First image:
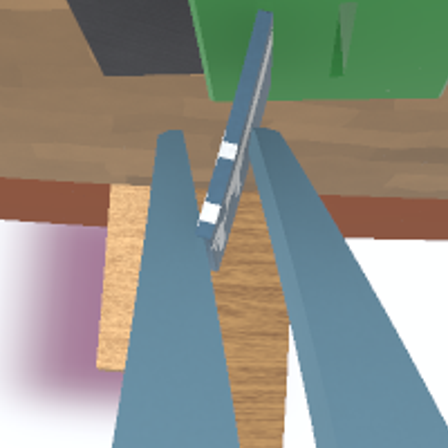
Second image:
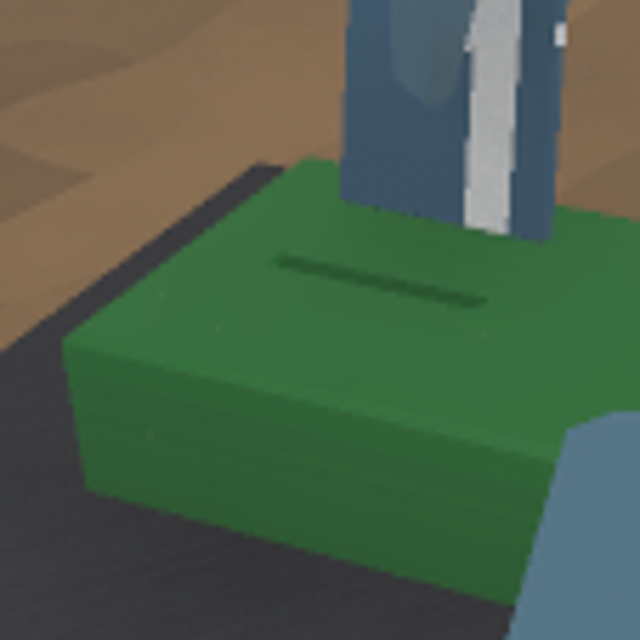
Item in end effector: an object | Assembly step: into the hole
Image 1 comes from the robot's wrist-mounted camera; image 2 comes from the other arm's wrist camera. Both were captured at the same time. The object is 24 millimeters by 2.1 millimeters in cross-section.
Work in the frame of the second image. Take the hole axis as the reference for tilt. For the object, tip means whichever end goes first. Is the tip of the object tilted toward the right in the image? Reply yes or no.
no
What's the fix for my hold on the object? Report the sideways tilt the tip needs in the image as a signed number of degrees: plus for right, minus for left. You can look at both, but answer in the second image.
8°
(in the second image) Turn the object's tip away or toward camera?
away
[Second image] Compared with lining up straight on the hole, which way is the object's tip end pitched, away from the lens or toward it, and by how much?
Toward the lens, 12°
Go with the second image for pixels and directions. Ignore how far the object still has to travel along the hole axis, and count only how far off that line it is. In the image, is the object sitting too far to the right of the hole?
Yes
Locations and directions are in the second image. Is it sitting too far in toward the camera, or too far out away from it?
Too far out away from it
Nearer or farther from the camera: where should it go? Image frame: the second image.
nearer
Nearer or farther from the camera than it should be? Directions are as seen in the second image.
farther
